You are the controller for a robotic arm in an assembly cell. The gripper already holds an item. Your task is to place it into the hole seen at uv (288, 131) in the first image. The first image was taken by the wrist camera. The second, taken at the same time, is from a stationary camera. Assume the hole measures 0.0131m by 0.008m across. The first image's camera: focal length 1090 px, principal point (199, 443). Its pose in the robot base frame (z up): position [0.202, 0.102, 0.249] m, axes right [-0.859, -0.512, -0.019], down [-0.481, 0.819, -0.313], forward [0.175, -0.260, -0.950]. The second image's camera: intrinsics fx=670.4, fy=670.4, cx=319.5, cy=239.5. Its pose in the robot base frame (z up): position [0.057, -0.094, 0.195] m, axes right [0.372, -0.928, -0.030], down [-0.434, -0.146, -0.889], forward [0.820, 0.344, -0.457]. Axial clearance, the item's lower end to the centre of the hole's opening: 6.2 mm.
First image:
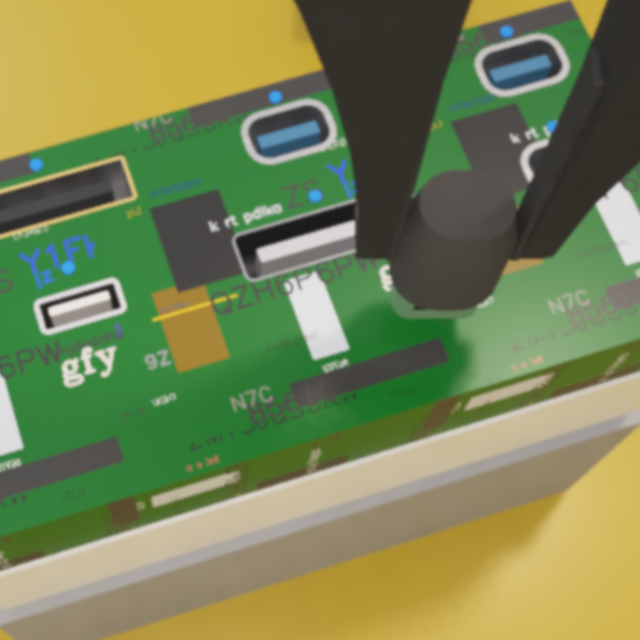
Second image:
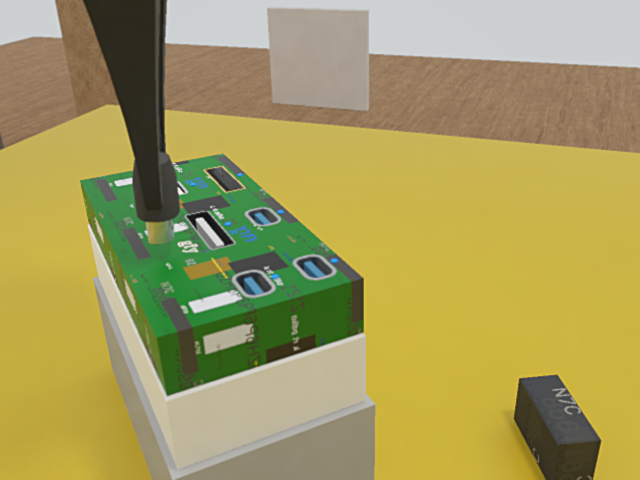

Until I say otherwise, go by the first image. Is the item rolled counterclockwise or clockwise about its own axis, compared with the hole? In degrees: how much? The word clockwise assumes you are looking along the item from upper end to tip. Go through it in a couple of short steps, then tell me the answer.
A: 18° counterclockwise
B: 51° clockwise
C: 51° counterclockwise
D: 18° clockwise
Across its tip, its midline runs from (390, 296) to (477, 296)
Matched to the hole, that would run from (393, 308) to (474, 284)
So it's rolled about 18° clockwise
Answer: D
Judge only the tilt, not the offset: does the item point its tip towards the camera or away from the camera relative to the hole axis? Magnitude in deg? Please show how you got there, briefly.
If it were straight, the item would be seen about 28° from end-on
It's seen about 29° from end-on
Its upper end leans 29 - 28 = 1° away from the camera, so its tip points towards the camera
Answer: Towards, 1°
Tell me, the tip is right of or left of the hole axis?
Right
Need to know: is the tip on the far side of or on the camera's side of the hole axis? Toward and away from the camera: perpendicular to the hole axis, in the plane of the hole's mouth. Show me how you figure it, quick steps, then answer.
The first image: tip at (434, 296), hole at (288, 131)
The second image: tip at (161, 235), hole at (262, 216)
Let g be the gap along the axis, d the offset away from the first image's camera, and s the offset to the right in the first image
s ≈ 27.6 mm
In the first image it looks -21.6 mm out along the axis: 0.56 g + 0.82 d - 0.11 s = -21.6
In the second image it looks -3.6 mm out along the axis: 0.91 g - 0.08 d - 0.41 s = -3.6
Solving: g = 6.1 mm, d = -26.8 mm
Answer: Camera's side
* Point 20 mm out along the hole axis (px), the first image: (296, 51)
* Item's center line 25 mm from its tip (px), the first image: (467, 205)
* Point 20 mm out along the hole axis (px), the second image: (258, 162)
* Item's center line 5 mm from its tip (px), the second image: (159, 221)
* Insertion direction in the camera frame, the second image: [0.03, 0.89, 0.46]
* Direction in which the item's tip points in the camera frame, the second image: [0.01, 0.90, 0.44]
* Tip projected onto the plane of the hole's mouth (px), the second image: (164, 253)
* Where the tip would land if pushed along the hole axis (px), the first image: (426, 313)
